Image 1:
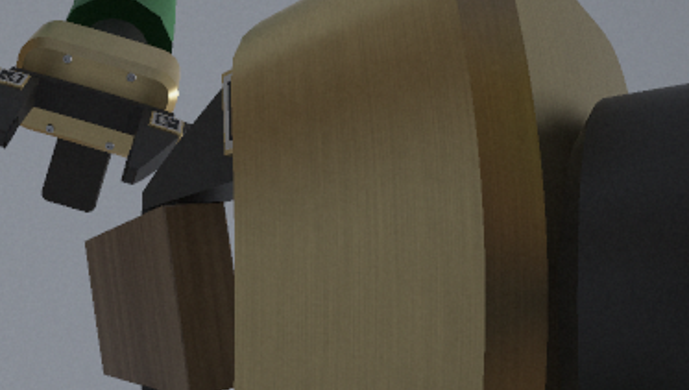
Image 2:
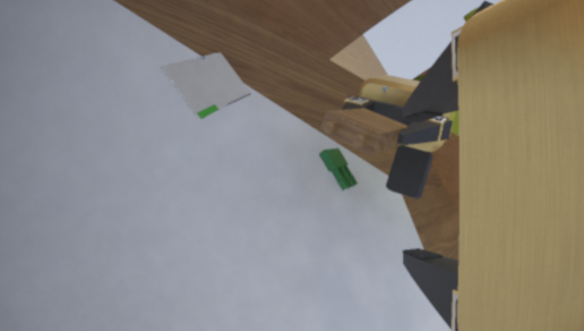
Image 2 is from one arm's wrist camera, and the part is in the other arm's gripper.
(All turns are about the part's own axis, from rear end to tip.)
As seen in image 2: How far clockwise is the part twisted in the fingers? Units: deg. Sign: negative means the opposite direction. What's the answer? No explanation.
8.0
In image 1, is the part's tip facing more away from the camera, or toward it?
Away
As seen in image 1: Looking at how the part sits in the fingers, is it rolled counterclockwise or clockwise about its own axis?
Counterclockwise
